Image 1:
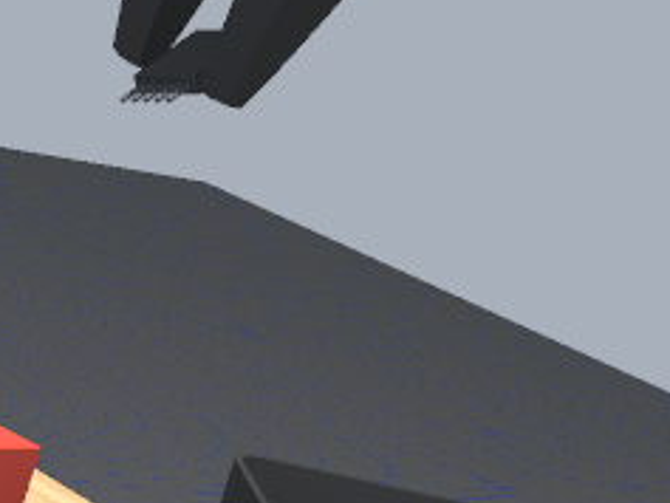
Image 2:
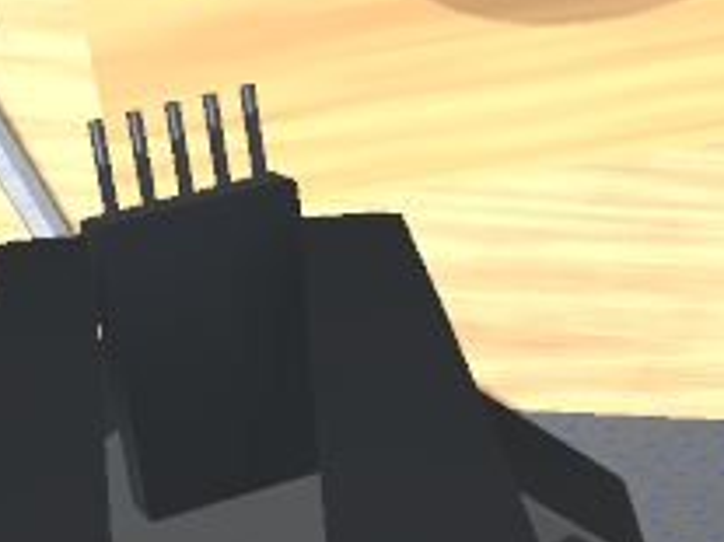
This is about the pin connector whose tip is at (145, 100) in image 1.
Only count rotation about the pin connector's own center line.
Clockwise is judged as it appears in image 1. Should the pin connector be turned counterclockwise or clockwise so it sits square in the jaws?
Clockwise
